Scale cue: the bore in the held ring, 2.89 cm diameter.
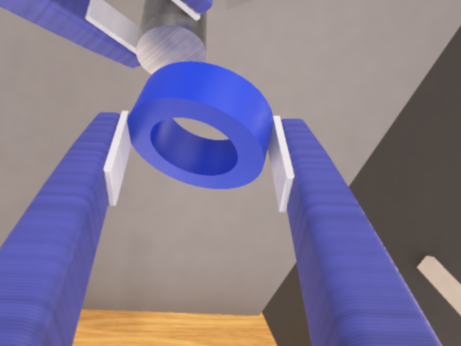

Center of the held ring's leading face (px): (206, 112)
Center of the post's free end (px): (171, 54)
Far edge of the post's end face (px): (171, 79)
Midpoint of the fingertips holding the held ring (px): (200, 130)
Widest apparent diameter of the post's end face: 70 px
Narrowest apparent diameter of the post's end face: 54 px
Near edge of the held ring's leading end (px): (211, 63)
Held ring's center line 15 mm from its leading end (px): (193, 146)
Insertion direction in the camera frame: [0.03, -0.78, 0.63]
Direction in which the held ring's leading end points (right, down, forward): [0.29, -0.75, 0.59]
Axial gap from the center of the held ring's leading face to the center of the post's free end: 24.0 mm
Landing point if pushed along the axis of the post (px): (207, 64)
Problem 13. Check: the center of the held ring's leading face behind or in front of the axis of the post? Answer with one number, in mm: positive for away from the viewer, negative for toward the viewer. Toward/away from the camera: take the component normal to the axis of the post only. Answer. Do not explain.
3.9
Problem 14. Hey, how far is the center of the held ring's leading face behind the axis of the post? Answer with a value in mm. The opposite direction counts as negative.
3.9
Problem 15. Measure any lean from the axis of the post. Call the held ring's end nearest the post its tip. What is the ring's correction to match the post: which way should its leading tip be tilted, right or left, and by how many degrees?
Left, 15 degrees
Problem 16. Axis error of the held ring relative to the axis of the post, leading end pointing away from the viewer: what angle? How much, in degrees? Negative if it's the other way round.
-2
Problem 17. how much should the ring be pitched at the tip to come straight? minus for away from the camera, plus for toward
-2°
